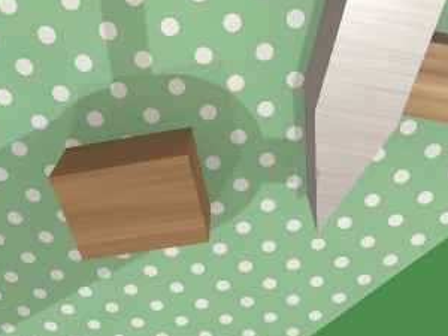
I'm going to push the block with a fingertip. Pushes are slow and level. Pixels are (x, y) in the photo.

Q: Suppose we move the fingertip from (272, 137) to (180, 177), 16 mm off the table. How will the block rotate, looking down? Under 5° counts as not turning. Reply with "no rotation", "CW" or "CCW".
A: no rotation
